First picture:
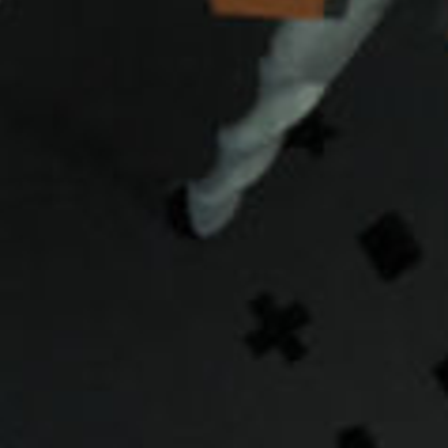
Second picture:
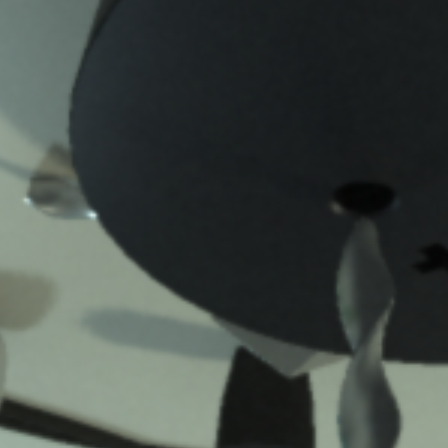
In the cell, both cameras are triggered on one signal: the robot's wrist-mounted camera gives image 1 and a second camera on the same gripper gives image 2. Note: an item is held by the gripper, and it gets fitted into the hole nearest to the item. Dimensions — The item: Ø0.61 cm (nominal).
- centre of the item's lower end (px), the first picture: (201, 213)
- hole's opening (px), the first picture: (193, 209)
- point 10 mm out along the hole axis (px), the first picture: (211, 192)
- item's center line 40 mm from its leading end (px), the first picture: (306, 53)
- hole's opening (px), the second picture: (364, 200)
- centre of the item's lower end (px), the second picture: (364, 235)
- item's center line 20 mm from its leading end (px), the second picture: (368, 394)
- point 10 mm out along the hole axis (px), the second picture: (364, 280)
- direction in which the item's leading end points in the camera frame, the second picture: [-0.03, -0.69, 0.72]
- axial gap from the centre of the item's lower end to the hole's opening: 4 mm
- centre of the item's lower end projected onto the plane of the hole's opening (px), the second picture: (364, 206)
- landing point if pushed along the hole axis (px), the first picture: (194, 218)
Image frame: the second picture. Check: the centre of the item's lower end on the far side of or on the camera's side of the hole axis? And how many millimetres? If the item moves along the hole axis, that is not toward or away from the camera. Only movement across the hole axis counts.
far side, 1 mm
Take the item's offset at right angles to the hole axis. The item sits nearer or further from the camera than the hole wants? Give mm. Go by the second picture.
Further, 1 mm.
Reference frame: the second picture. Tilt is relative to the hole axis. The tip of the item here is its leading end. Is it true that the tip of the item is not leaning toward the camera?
Yes
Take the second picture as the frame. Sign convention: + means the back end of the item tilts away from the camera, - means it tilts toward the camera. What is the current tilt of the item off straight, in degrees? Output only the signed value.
-9
